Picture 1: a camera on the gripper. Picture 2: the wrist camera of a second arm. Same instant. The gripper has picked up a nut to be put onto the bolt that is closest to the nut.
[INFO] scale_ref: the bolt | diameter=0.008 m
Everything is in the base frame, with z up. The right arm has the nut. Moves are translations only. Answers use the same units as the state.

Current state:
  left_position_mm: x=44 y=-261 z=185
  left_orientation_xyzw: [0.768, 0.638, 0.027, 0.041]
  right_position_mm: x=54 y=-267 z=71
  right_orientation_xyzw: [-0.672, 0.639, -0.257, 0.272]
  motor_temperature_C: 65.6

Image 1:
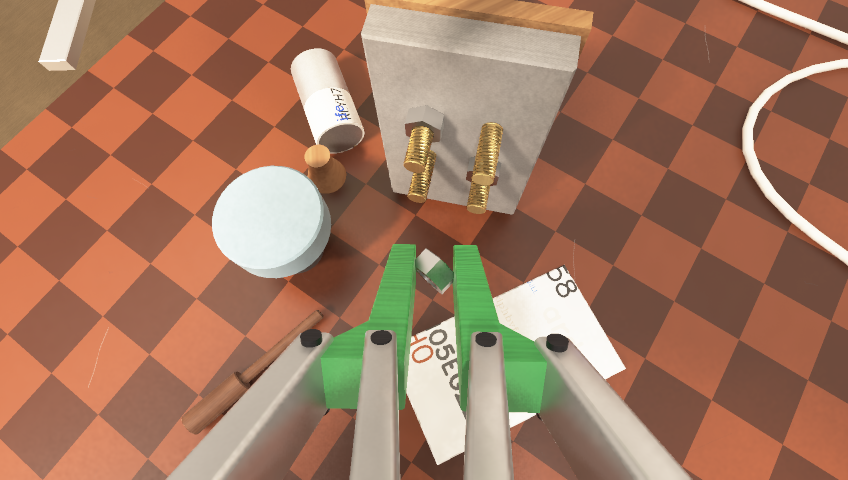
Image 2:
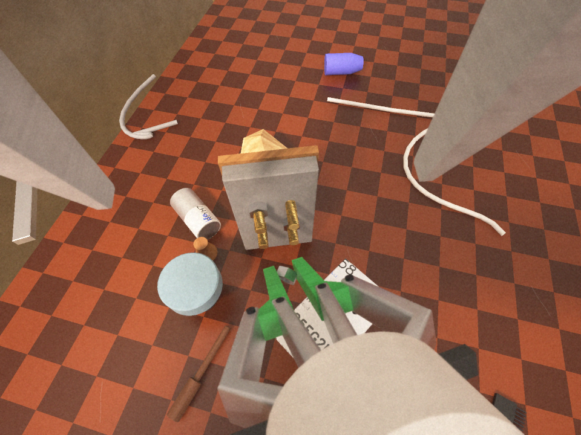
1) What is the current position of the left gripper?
x=44 y=-261 z=185
